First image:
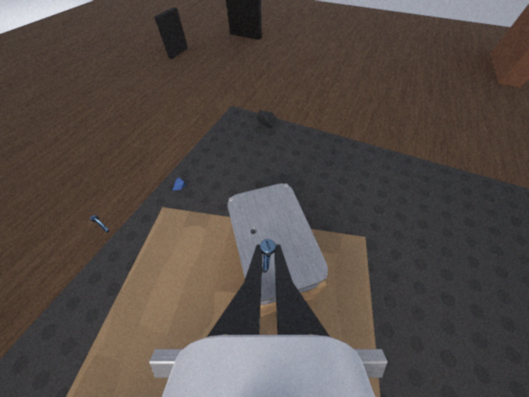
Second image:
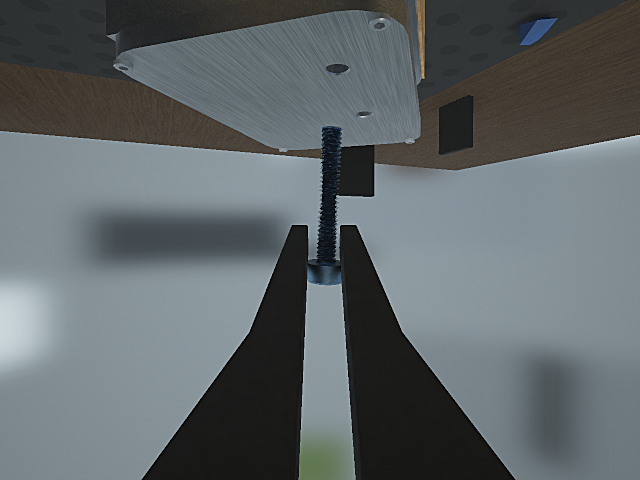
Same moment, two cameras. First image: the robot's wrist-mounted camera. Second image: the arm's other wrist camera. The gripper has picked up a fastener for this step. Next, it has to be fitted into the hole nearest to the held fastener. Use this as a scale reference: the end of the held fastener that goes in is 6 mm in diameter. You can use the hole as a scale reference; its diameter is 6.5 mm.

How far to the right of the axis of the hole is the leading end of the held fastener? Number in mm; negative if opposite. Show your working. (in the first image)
Tip at (265, 267), hole at (264, 269)
Gap along the axis ≈ 17.3 mm
Pushed straight in, it lands at (266, 272)
Its miss has a component of 1.6 px to the right
Scale that way ≈ 1.03 px/mm
Offset = 1.6 / 1.03 = 1.6 mm
Answer: 1.6

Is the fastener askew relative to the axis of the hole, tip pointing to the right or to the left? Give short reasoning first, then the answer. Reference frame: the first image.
Tip at (265, 267)
30 mm back along its center line: (267, 253)
If it were straight, that would be at (265, 256)
The difference has a component of 1.6 px to the right
At about 1.26 px/mm, that's 1.6 / 1.26 = 1.3 mm
Its back end leans asin(1.3 / 30) = 2° that way, so its tip points to the left
Answer: left

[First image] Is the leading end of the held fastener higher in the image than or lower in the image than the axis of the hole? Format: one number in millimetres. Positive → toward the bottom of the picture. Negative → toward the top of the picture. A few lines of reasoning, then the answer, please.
Tip at (265, 267), hole at (264, 269)
Gap along the axis ≈ 17.3 mm
Pushed straight in, it lands at (266, 272)
Its miss has a component of 3.2 px toward the bottom of the picture
Scale that way ≈ 1.05 px/mm
Offset = 3.2 / 1.05 = 3.0 mm
Answer: 3.0

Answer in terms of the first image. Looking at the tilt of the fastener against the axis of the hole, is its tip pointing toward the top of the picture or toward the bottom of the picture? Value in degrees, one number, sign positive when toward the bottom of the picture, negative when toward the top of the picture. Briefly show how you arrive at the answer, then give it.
Tip at (265, 267)
30 mm back along its center line: (267, 253)
If it were straight, that would be at (265, 256)
The difference has a component of 3.6 px toward the top of the picture
At about 1.24 px/mm, that's 3.6 / 1.24 = 2.9 mm
Its back end leans asin(2.9 / 30) = 6° that way, so its tip points toward the bottom of the picture
Answer: 6
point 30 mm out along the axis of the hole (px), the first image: (264, 259)
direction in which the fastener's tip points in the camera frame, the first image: [-0.04, 0.63, 0.77]
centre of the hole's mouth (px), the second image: (337, 69)
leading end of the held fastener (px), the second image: (332, 127)
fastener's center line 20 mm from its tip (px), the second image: (328, 200)
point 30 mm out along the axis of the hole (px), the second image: (337, 175)
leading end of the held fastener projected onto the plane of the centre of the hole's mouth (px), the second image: (332, 64)

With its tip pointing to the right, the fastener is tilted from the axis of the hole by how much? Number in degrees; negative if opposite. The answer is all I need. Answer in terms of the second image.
3
